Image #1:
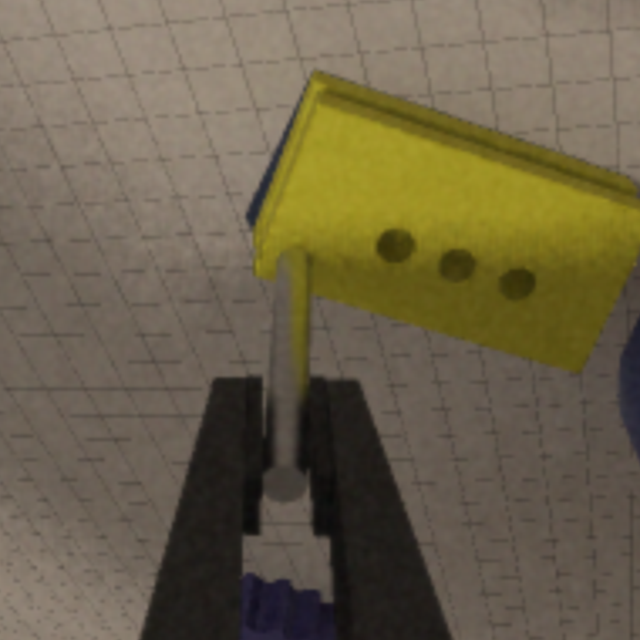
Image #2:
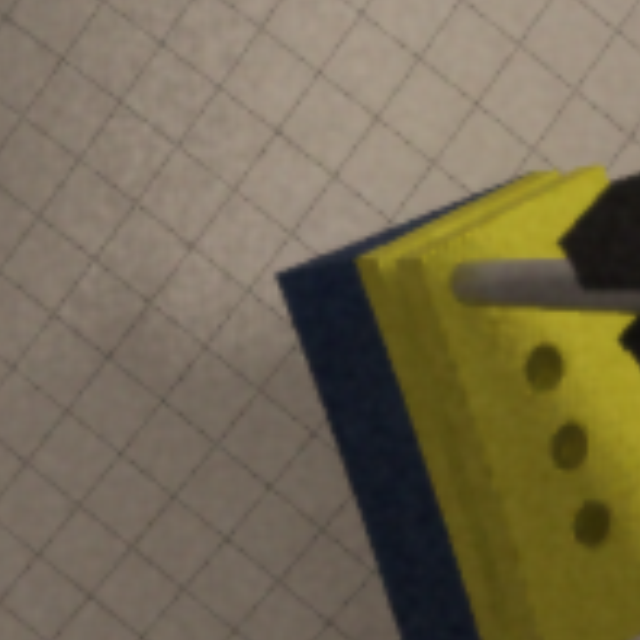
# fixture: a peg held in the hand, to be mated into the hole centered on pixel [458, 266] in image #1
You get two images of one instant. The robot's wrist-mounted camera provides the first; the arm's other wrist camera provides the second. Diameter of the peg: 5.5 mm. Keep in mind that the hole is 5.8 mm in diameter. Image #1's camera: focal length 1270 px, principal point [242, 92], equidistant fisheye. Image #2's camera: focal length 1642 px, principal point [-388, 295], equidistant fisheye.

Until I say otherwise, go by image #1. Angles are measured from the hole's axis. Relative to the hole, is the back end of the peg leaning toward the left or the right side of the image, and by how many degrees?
Toward the left side, 3 degrees
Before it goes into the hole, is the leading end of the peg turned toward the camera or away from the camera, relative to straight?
toward
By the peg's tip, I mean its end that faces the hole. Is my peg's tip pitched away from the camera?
No.
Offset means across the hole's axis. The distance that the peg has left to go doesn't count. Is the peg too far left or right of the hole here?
left
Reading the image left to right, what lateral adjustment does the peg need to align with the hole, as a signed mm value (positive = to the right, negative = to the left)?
+24.7 mm
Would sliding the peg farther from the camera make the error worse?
No
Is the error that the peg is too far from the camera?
No
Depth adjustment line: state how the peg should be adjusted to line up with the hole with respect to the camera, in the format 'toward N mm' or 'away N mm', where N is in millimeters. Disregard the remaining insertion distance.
away 6.7 mm
